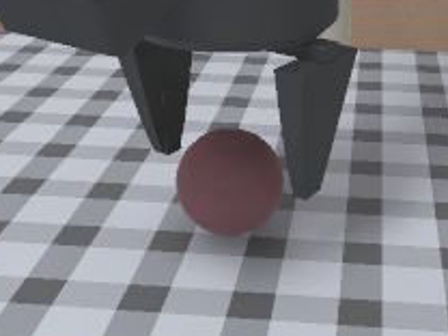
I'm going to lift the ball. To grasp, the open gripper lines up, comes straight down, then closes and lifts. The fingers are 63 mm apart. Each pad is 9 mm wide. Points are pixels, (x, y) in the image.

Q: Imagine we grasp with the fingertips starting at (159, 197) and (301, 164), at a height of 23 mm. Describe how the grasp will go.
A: It's held firmly, and lifts cleanly.
